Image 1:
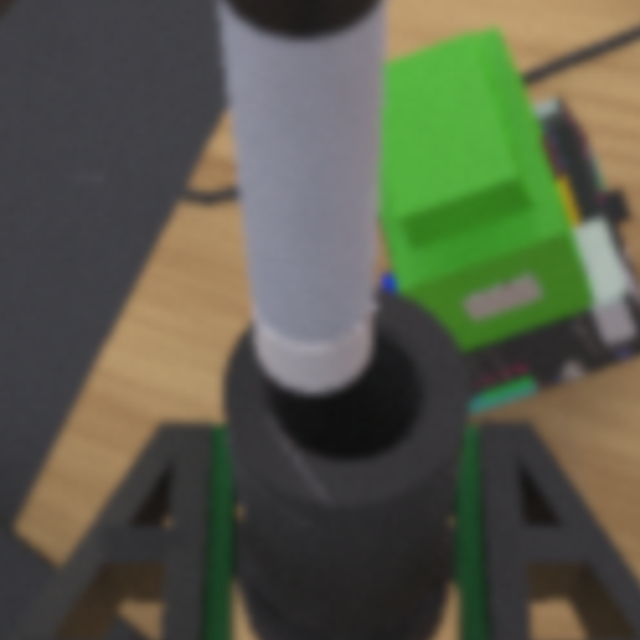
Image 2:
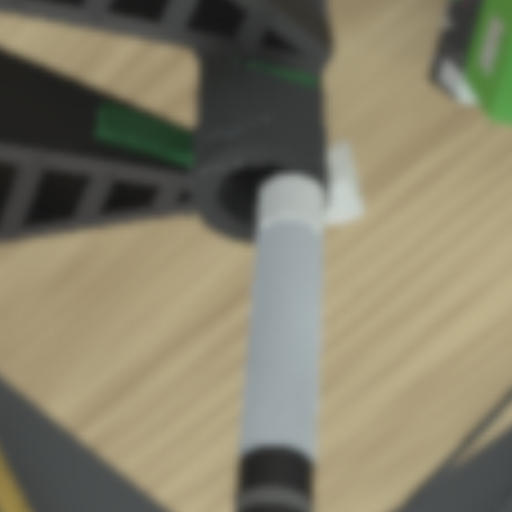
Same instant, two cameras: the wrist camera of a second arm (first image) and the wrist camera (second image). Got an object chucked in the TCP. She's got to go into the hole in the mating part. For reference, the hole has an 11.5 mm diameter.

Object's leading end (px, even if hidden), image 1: (314, 344)
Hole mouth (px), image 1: (346, 389)
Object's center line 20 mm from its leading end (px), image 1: (310, 214)
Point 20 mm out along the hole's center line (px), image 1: (347, 249)
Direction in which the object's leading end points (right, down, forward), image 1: [0.00, 0.57, 0.82]
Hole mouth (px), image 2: (260, 197)
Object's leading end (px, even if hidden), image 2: (292, 194)
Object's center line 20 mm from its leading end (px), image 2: (286, 304)
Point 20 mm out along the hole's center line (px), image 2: (260, 308)
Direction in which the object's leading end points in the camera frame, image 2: [0.07, -0.77, 0.63]
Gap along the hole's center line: 0.4 mm
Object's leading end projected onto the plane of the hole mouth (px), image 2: (292, 192)
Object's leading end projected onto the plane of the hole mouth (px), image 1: (314, 346)
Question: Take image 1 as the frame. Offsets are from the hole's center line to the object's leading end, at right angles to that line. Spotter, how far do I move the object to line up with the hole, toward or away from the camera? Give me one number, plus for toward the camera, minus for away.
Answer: +3.7 mm
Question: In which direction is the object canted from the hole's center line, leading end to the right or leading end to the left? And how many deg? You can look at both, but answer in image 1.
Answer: 0°
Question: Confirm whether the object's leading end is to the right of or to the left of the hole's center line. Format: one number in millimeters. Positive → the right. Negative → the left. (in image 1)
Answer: -2.4
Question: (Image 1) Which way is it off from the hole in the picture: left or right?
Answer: Left
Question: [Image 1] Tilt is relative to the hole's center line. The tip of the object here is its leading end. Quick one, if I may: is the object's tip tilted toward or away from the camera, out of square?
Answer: Away
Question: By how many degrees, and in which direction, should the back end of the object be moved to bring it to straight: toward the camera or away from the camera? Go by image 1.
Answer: 4°, away from the camera
